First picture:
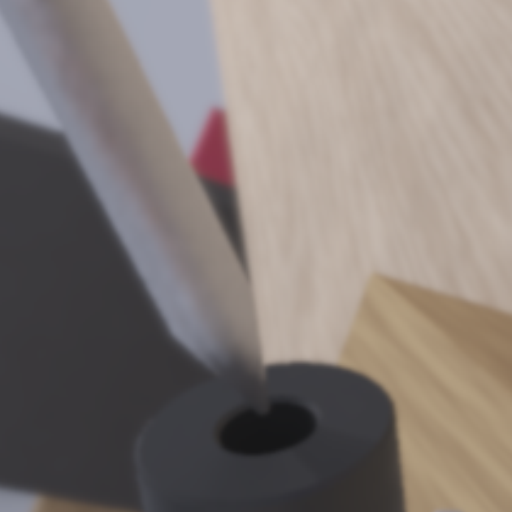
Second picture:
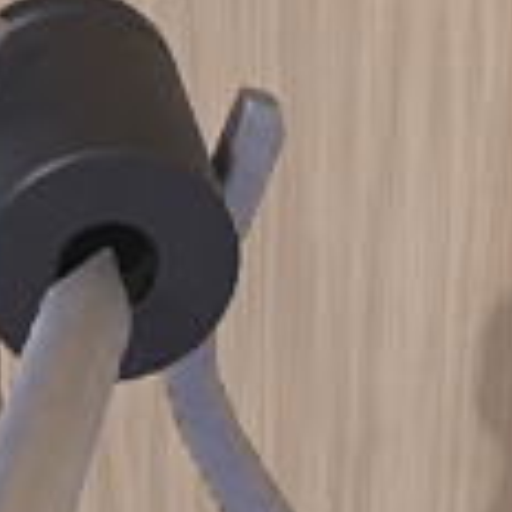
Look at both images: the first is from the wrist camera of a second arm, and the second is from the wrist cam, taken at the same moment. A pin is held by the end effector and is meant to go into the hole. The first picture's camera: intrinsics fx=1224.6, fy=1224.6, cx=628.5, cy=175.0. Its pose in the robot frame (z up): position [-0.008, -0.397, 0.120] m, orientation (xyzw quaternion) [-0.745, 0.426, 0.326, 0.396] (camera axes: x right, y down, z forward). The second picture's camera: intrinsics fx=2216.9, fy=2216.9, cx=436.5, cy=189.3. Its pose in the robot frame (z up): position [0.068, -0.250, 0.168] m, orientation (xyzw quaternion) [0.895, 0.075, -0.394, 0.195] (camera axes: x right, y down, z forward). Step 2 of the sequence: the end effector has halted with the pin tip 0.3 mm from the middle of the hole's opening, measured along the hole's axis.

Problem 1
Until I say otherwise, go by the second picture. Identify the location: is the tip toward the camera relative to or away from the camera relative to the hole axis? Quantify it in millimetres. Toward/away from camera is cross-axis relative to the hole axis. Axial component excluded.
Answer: toward, 2 mm

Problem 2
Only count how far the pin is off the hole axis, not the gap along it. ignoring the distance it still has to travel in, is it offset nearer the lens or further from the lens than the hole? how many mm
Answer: nearer the lens, 2 mm

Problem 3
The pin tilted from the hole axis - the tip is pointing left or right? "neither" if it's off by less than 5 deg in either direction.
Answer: right

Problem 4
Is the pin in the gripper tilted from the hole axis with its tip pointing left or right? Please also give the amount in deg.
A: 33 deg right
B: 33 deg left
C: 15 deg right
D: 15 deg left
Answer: C

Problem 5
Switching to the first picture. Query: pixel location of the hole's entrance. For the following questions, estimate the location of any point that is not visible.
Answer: (267, 424)

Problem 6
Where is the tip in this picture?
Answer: (264, 410)

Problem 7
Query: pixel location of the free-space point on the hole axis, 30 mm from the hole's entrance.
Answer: (205, 16)

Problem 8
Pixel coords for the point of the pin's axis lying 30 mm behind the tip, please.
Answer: (71, 37)

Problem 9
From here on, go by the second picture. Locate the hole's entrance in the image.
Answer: (109, 271)

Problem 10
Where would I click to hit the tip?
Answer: (107, 253)

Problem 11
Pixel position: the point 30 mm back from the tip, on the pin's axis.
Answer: (23, 501)

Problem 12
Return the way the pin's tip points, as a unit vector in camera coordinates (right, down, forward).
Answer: [0.02, -0.43, 0.90]

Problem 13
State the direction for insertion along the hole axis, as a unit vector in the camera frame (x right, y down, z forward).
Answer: [-0.24, -0.42, 0.88]

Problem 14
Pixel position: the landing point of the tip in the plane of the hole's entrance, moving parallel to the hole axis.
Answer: (107, 251)

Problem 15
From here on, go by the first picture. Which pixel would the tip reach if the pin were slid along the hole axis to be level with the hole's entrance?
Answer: (264, 413)
